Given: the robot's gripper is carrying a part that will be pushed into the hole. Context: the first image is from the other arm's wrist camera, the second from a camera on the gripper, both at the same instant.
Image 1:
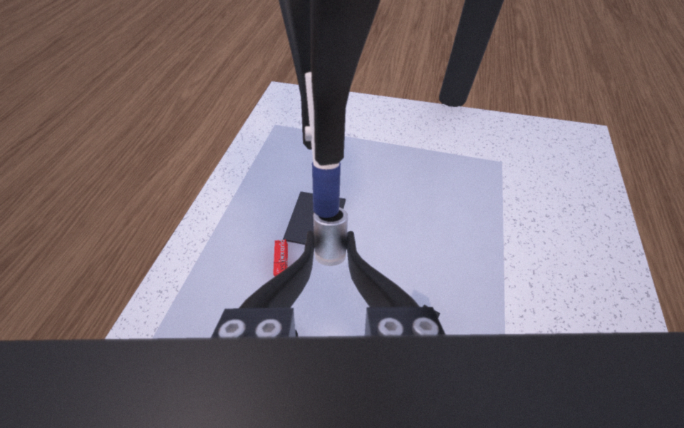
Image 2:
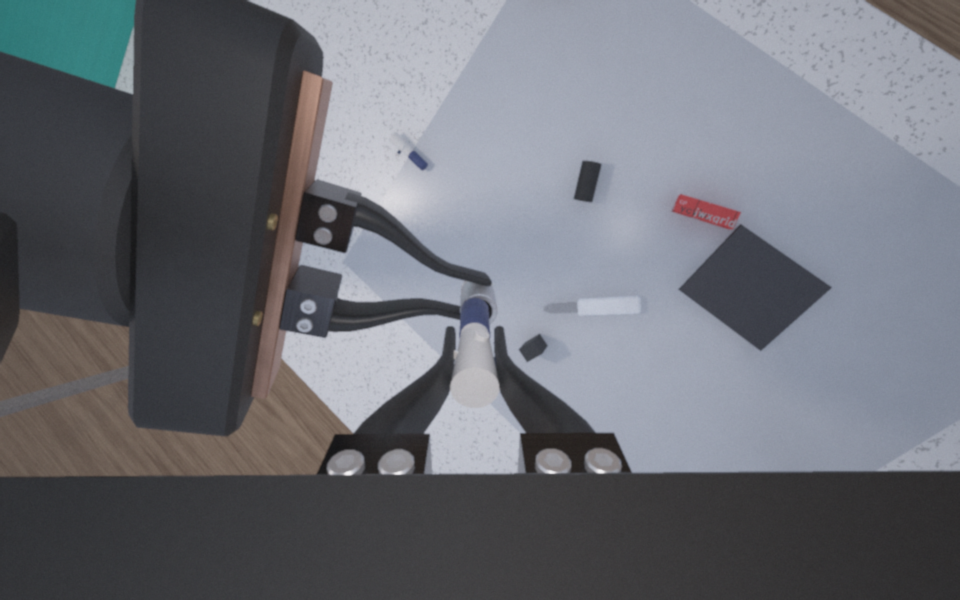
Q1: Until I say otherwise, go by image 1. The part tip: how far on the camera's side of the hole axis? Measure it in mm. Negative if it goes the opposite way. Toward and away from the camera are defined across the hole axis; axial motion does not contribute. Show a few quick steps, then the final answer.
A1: Image 1: tip at (326, 210), hole at (330, 214)
Image 2: tip at (474, 309), hole at (479, 311)
Let g be the gap along the axis, d the offset away from image 1's camera, and s the offset to the right in image 1
s ≈ -1.9 mm
In image 1 it looks 1.7 mm out along the axis: 0.83 g + 0.55 d + 0.01 s = 1.7
In image 2 it looks -1.6 mm across the axis (right is positive): 0.92 d - 0.39 s = -1.6
Solving: g = 3.8 mm, d = -2.5 mm
Answer: +2.5
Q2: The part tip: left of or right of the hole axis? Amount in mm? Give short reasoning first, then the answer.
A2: Tip at (326, 210), hole at (330, 214)
Gap along the axis ≈ 3.7 mm
Pushed straight in, it lands at (326, 217)
Its miss has a component of 4.5 px left
Scale that way ≈ 2.4 px/mm
Offset = 4.5 / 2.4 = 1.9 mm
Answer: Left, 1.9 mm
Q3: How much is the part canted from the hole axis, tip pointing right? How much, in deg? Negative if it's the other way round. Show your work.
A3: Tip at (326, 210)
10 mm back along its center line: (326, 188)
If it were straight, that would be at (326, 188)
The difference has a component of 0.2 px right
At about 2.59 px/mm, that's 0.2 / 2.59 = 0.1 mm
Its back end leans asin(0.1 / 10) = 1° that way, so its tip points left
Answer: -1
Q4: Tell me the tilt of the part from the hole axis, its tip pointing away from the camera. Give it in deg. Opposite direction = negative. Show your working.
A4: Tip at (326, 210)
10 mm back along its center line: (326, 188)
If it were straight, that would be at (326, 188)
The difference has a component of 0.3 px towards the camera
At about 1.23 px/mm, that's 0.3 / 1.23 = 0.2 mm
Its back end leans asin(0.2 / 10) = 1° that way, so its tip points away from the camera
Answer: +1
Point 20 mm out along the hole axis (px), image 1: (330, 170)
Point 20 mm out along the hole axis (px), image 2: (480, 336)
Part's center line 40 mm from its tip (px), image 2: (474, 367)
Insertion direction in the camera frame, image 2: [-0.03, -0.40, 0.92]
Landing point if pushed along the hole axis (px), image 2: (474, 305)
